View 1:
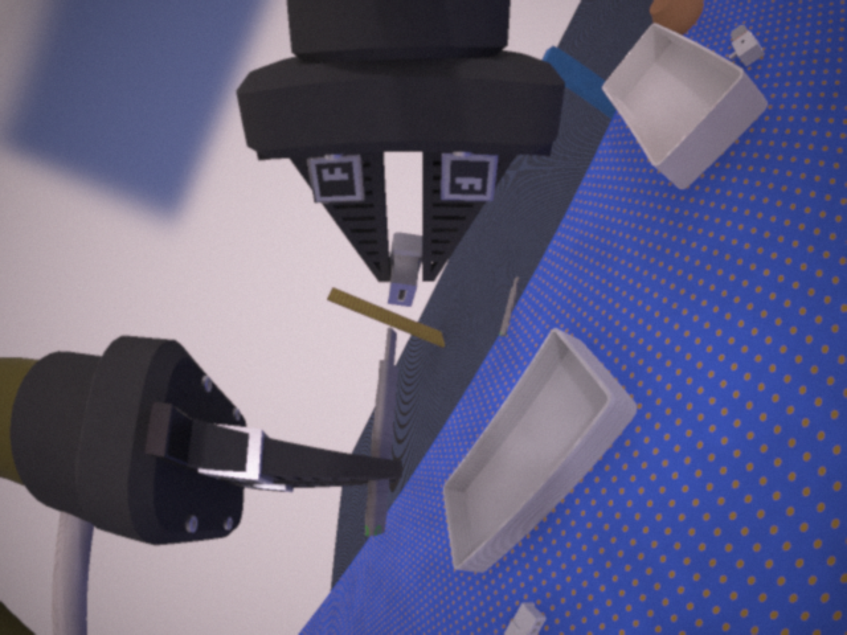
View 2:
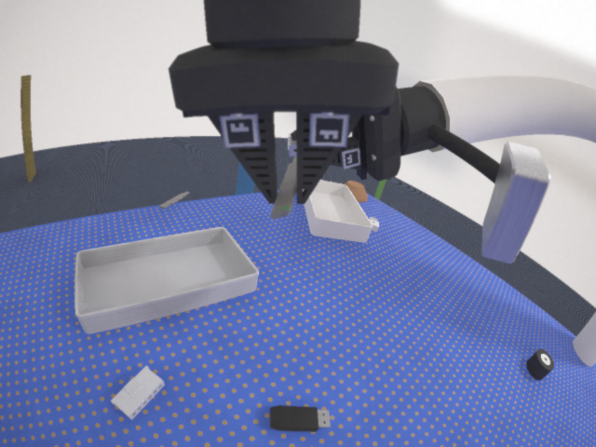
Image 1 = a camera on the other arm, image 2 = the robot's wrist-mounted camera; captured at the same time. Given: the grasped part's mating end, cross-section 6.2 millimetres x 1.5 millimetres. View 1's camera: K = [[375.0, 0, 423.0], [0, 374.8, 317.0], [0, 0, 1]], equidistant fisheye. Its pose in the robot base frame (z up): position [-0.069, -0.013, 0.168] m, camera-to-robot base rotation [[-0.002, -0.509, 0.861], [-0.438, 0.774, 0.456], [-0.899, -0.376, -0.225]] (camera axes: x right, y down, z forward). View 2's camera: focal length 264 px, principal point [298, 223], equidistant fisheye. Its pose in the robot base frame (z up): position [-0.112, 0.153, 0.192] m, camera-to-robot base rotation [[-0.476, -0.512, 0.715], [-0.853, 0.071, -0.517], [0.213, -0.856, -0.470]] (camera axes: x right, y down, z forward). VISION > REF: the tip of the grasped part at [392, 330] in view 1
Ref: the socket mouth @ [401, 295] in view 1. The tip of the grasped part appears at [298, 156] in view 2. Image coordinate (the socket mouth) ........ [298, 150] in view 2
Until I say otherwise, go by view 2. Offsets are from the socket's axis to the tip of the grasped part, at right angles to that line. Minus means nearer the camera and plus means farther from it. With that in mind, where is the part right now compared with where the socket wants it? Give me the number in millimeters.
-2.1 mm
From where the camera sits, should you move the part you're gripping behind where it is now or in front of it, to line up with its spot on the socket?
Behind
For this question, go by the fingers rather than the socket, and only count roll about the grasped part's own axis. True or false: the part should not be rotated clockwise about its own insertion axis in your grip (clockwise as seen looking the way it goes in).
False
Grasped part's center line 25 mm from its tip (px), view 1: [385, 401]
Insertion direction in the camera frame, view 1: [0.05, -0.85, 0.52]
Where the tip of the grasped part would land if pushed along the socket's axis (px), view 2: [298, 148]
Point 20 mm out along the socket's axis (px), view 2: [298, 161]
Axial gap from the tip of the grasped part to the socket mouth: 15.3 mm
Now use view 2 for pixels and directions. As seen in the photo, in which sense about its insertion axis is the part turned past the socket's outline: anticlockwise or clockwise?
anticlockwise
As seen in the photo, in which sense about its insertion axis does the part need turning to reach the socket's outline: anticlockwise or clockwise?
clockwise
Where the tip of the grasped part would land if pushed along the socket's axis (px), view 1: [396, 294]
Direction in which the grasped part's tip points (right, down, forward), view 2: [0.13, -0.62, 0.77]
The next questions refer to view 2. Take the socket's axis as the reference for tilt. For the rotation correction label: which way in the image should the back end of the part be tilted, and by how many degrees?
Right, 8°
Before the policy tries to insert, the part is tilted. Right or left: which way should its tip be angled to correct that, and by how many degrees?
Left, 8 degrees
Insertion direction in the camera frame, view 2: [-0.01, -0.62, 0.78]
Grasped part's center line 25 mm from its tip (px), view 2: [293, 172]
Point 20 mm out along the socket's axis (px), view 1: [397, 343]
